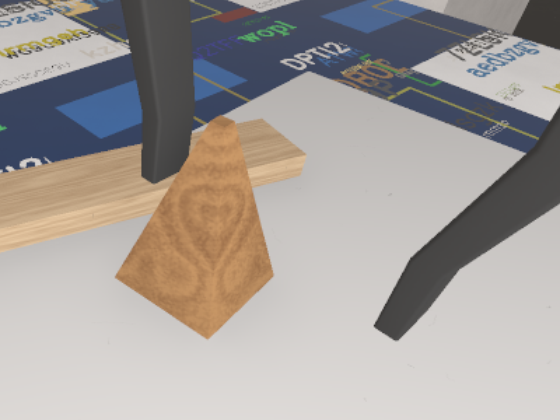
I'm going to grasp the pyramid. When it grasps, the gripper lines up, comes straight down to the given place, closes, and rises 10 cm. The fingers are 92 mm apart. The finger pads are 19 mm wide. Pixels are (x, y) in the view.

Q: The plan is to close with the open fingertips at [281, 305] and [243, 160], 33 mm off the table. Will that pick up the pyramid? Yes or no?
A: No
